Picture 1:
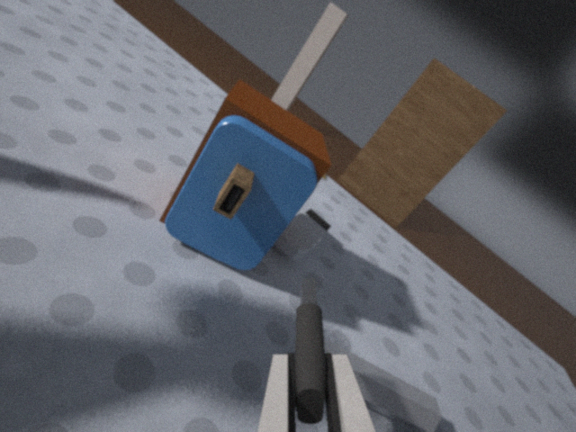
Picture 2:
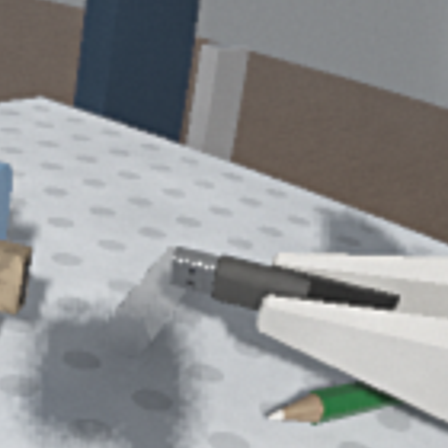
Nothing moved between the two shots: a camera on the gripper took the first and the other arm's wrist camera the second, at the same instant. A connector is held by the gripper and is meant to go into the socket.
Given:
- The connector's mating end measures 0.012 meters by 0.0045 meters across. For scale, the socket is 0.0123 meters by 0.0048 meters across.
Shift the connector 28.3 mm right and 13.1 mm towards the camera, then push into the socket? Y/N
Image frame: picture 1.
No. That move goes the wrong way. Swing the connector's tail end 2° right, pivoting on its tip. Twist it 33° clockwise, as seen from its tail end. Shift the connector 28.3 mm left and 13.1 mm towards the camera. Then push it straight in.
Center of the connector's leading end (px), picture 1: [307, 293]
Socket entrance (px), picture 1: [231, 199]
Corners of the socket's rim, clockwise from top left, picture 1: [234, 183], [245, 190], [229, 215], [218, 208]
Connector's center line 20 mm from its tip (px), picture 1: [309, 345]
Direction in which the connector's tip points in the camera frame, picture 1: [0.04, -0.48, 0.88]
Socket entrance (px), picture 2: [24, 281]
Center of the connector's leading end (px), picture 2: [173, 265]
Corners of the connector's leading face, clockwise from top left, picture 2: [176, 244], [174, 271], [169, 284], [171, 258]
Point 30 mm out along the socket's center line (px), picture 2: [143, 312]
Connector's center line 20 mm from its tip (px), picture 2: [245, 283]
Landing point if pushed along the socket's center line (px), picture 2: [60, 237]
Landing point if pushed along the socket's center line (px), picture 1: [303, 236]

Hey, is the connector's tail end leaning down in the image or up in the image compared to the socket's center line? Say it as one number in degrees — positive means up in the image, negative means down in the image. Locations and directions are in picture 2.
-1
